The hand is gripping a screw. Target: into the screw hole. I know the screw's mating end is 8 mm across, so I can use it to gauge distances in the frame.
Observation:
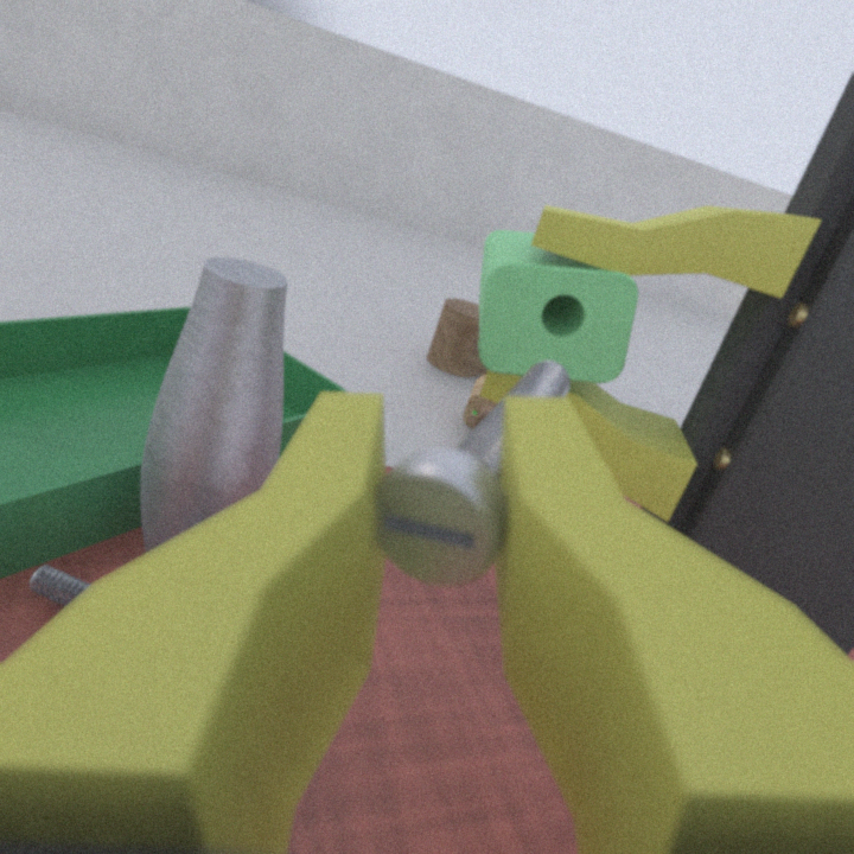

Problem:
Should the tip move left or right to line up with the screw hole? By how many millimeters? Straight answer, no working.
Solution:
right, 5.0 mm
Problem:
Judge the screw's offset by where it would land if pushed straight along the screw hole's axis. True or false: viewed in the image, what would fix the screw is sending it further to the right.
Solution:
True
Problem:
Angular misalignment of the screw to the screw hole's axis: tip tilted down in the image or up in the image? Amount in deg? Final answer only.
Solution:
up, 1 degree
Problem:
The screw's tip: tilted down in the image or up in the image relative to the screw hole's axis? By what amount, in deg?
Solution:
up, 1 degree
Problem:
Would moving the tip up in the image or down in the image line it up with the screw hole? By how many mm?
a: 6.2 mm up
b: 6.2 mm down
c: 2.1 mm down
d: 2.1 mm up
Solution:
a
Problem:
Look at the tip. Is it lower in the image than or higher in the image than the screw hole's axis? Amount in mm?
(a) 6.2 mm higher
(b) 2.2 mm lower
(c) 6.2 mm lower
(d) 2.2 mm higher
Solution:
c
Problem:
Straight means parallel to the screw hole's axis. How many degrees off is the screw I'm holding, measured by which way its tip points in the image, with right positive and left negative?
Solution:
19°
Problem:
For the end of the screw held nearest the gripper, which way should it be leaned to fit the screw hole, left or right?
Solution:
right
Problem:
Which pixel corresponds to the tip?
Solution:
(549, 380)
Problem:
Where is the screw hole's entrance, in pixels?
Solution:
(563, 315)
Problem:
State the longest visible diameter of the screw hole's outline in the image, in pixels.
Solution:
44 px
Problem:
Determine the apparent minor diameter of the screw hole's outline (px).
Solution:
41 px
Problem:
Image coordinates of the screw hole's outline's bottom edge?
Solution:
(561, 336)
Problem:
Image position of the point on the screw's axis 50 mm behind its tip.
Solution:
(446, 508)
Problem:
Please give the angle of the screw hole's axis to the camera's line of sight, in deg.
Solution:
14 degrees
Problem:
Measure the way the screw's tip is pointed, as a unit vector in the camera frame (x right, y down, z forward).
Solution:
[0.39, -0.35, 0.85]
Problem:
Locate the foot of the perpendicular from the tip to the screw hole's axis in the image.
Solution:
(580, 347)
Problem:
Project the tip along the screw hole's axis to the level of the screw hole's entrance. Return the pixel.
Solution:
(537, 344)
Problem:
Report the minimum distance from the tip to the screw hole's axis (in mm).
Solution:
8.0 mm
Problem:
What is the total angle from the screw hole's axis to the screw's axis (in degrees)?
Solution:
19 degrees
